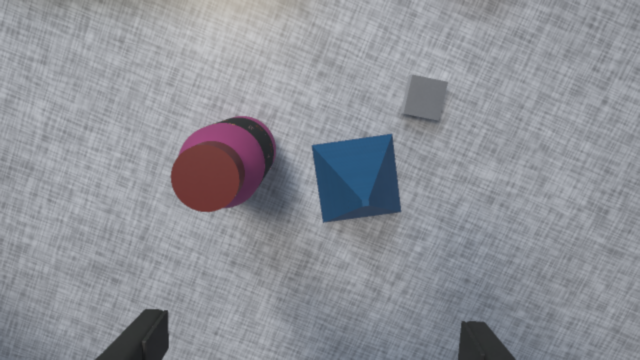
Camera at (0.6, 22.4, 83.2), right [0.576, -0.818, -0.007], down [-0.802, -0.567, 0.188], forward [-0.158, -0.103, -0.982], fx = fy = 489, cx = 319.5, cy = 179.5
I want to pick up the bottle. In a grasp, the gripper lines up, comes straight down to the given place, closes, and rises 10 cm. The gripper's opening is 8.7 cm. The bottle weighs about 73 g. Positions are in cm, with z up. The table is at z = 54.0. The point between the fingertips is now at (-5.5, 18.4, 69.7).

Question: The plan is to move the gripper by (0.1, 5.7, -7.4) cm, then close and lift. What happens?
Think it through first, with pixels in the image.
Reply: Open fingertips: (111, 173) and (310, 180)
Their height above the table: 8.2 cm
Way in: clear.
The fingers overlap it by 1.4 cm from their tips.
Width at the pads: 2.7 cm
Once gripped, the pads press on it head-on.
Weight: about 73 g
Center of mass: (229, 159), 0.2 cm horizontally from the middle of where it's gripped
The pads can hold that.
Answer: It's held firmly, and lifts cleanly.

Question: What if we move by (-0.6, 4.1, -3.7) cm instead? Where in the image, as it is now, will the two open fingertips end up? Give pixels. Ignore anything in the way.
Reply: (96, 232) and (332, 241)

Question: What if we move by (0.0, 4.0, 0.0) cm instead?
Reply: (52, 254) and (351, 265)

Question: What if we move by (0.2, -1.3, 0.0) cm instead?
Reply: (210, 346) and (498, 357)
